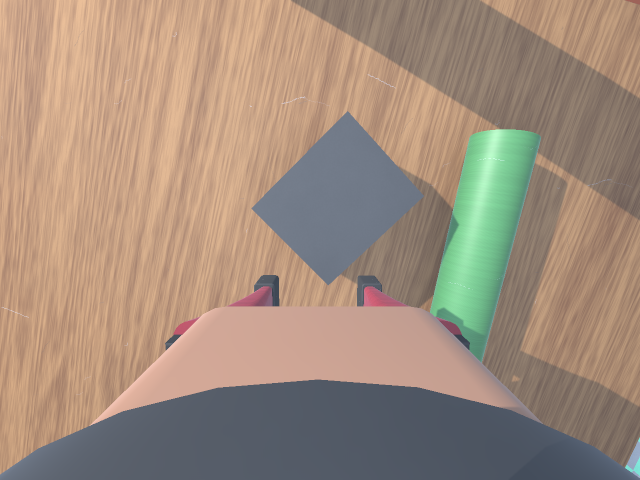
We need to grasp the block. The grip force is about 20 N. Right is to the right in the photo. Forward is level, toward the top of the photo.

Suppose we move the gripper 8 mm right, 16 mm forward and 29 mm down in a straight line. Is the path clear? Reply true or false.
false
